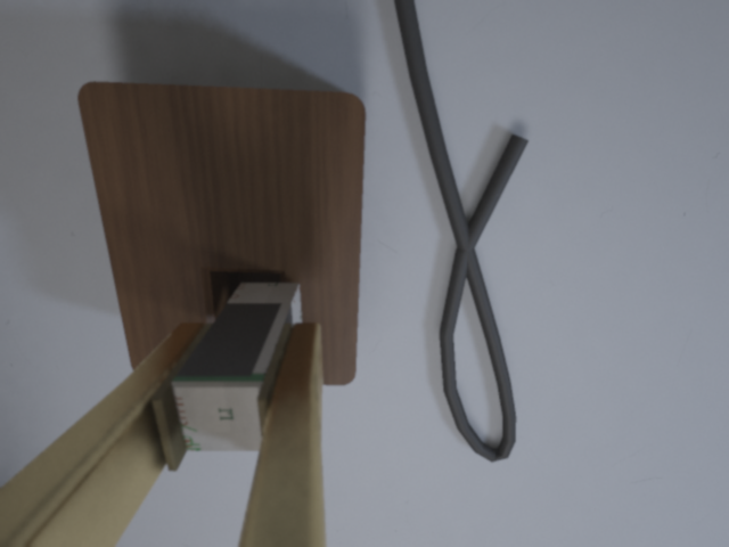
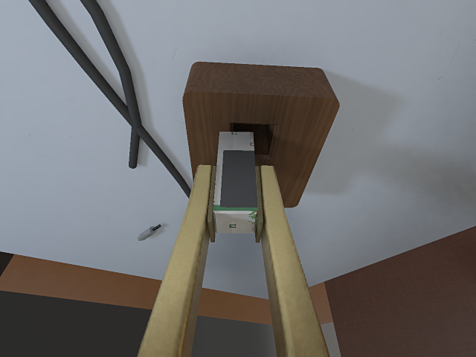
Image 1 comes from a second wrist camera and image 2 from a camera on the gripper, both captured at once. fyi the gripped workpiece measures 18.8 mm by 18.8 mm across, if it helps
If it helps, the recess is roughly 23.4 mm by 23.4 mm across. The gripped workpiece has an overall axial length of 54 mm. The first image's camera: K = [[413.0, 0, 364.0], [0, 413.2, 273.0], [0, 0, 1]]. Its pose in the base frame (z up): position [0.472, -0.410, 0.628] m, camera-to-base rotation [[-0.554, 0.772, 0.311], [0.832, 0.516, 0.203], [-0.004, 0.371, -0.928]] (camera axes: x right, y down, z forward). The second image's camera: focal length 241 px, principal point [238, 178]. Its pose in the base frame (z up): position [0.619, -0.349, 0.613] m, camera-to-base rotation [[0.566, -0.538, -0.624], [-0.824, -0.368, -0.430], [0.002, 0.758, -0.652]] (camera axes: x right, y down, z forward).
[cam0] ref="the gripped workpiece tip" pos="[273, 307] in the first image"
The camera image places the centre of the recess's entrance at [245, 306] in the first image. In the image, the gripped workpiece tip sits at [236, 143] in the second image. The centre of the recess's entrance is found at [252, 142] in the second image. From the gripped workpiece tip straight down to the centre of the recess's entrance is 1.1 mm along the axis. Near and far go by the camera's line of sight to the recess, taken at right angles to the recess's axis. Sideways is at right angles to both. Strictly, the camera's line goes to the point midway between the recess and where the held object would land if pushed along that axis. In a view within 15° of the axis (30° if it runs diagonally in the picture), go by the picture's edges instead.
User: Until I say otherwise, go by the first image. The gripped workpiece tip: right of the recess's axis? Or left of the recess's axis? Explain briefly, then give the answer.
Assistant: Tip at [273, 307], recess at [245, 306]
Gap along the axis ≈ 1.1 mm
Pushed straight in, it lands at [273, 306]
Its miss has a component of 24.7 px right
Scale that way ≈ 3.02 px/mm
Offset = 24.7 / 3.02 = 8.2 mm
Answer: right
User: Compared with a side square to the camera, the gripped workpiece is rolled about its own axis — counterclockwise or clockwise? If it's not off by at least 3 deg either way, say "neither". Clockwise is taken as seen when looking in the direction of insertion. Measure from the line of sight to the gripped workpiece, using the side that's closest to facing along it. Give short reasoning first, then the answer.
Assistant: Across its tip, its midline runs from [247, 307] to [298, 307]
Square to the camera, that would run from [249, 297] to [296, 317]
So it's rolled about 26° counterclockwise
Answer: counterclockwise
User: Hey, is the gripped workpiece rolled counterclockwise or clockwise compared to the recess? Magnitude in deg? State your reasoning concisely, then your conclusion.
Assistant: Across its tip, its midline runs from [247, 307] to [298, 307]
Matched to the recess, that would run from [247, 306] to [298, 308]
So it's rolled about 2° counterclockwise
Answer: counterclockwise, 2 deg
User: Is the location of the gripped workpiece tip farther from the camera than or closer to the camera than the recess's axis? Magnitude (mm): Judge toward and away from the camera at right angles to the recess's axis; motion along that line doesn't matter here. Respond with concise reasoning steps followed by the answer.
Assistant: The first image: tip at [273, 307], recess at [245, 306]
The second image: tip at [236, 143], recess at [252, 142]
Let g be the gap along the axis, d the offset away from the first image's camera, and s the offset to the right in the first image
s ≈ 8.2 mm
In the first image it looks -4.0 mm out along the axis: 0.51 g + 0.86 d - 0.05 s = -4.0
In the second image it looks 0.1 mm out along the axis: 0.65 g - 0.61 d - 0.45 s = 0.1
Solving: g = 1.2 mm, d = -4.9 mm
Answer: closer, 4.9 mm
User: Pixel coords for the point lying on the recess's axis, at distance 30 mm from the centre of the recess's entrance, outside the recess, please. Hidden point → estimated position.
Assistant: [215, 356]
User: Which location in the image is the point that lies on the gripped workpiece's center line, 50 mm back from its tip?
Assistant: [226, 408]
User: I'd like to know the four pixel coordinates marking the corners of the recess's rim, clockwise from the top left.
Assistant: [207, 273], [279, 275], [281, 337], [214, 335]
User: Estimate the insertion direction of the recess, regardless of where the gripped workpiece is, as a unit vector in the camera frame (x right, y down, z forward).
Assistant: [0.00, -0.37, 0.93]
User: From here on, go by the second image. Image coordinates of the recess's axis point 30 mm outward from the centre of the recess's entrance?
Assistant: [254, 181]
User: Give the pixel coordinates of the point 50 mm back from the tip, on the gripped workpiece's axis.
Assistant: [235, 216]
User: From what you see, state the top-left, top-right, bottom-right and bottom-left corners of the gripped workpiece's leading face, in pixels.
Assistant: [221, 131], [251, 132], [249, 154], [222, 154]
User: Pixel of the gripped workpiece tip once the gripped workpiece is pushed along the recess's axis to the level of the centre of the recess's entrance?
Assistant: [236, 142]
